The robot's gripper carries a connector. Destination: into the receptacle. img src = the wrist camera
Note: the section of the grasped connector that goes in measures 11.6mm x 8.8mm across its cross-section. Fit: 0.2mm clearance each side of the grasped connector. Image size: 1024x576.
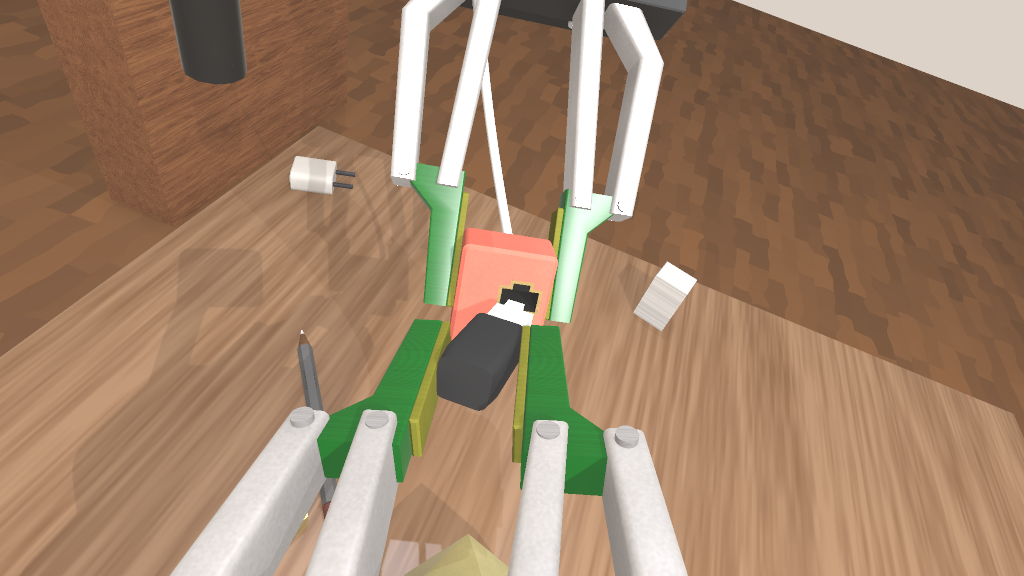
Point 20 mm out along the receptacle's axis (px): (523, 331)
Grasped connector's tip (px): (513, 317)
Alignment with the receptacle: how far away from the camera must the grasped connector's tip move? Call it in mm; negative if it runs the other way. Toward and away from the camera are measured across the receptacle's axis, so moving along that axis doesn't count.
+1.0
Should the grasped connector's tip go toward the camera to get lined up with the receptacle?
No
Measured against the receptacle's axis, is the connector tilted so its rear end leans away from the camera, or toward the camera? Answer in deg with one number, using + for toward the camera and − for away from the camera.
+8
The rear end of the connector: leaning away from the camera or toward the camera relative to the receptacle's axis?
Toward
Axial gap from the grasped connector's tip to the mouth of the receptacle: 12.8 mm
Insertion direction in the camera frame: [-0.06, -0.43, 0.90]
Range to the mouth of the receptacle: 17.4 cm
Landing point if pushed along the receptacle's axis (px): (510, 298)
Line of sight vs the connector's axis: 28 degrees
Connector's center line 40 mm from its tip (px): (464, 382)
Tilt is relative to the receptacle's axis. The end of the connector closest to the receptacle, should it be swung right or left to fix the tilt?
It should be swung left.
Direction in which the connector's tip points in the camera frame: [0.29, -0.33, 0.90]
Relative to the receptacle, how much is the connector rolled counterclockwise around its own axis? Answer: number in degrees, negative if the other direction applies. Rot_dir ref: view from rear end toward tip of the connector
0
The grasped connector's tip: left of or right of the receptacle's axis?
Left
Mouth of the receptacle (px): (518, 300)
